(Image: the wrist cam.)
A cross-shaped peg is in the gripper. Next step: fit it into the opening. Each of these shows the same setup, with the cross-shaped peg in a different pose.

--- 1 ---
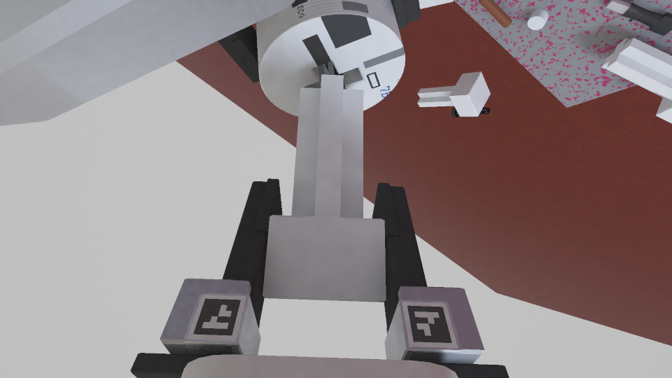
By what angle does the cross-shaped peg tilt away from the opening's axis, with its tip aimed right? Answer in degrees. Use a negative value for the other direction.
9
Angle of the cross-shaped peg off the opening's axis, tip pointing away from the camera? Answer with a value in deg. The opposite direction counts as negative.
-2

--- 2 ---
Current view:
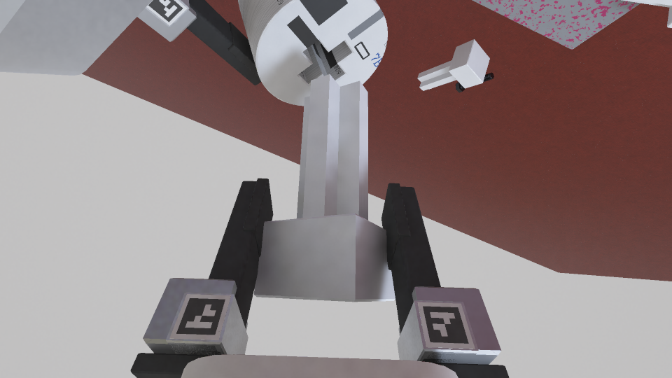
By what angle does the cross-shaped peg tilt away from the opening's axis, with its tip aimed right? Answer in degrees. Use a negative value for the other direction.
21
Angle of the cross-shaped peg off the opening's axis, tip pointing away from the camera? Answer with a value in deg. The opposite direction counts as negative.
-3

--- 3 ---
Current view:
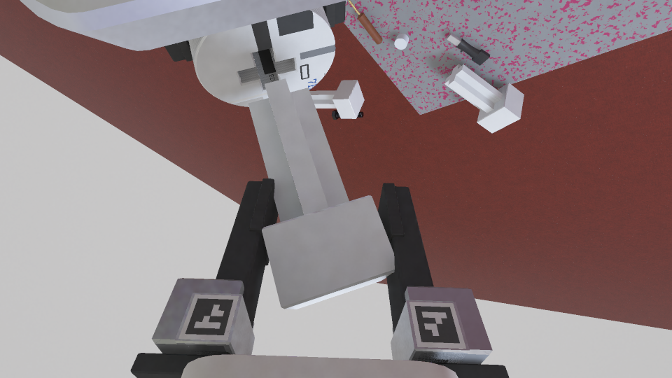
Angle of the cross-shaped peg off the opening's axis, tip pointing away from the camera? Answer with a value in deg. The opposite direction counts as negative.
4

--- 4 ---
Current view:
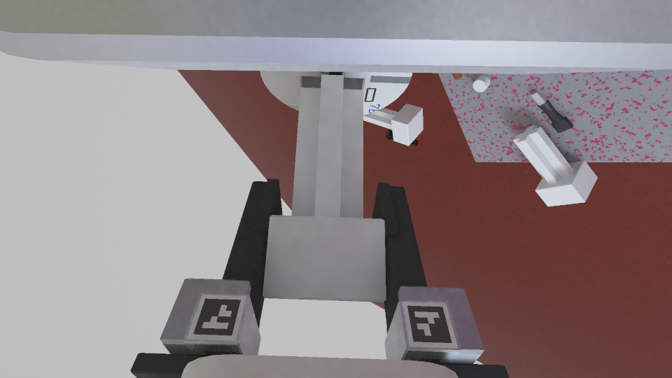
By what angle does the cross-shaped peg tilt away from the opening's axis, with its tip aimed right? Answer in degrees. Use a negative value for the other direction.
0
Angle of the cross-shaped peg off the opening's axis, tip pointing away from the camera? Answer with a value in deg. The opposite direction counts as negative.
0

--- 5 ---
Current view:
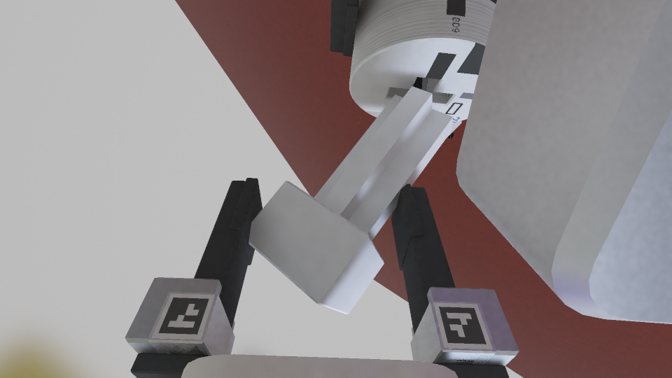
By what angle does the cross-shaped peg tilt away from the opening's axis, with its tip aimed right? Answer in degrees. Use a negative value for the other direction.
30
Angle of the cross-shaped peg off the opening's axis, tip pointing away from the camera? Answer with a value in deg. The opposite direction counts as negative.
8

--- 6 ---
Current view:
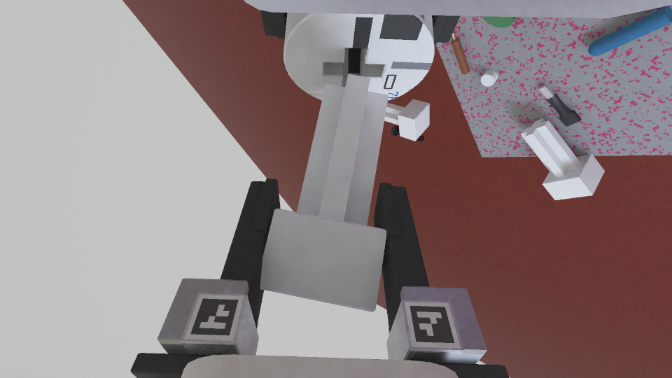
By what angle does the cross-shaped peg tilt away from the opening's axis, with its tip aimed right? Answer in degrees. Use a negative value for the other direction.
9
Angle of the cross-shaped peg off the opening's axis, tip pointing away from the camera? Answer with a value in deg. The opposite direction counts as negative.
-1

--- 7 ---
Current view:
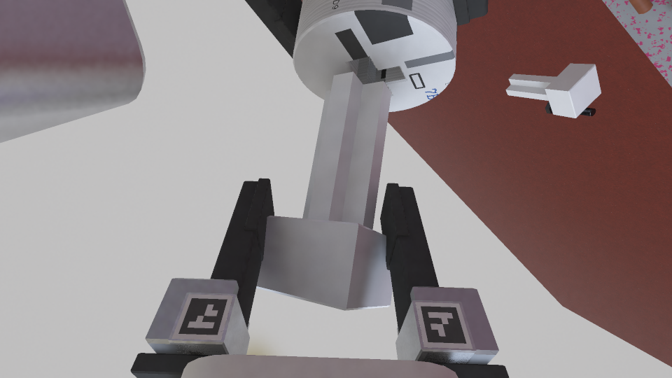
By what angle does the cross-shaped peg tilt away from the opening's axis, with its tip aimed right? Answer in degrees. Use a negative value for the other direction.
2
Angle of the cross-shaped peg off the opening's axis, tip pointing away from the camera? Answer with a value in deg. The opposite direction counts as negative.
-1
